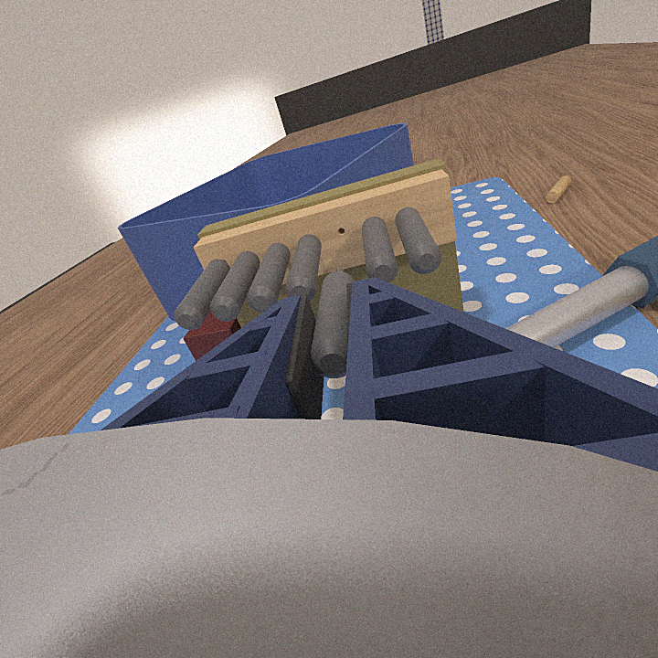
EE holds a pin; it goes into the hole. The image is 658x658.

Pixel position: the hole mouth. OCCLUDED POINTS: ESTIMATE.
[341, 231]

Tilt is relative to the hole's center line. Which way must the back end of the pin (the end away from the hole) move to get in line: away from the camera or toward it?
Away from the camera

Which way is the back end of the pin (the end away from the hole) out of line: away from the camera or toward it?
Toward it

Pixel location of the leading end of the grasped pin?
[340, 265]

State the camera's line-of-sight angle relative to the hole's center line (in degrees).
19

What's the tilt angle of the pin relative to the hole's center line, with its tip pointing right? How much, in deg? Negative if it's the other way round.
1

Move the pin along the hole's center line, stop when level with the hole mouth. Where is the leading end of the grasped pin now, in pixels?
[340, 230]
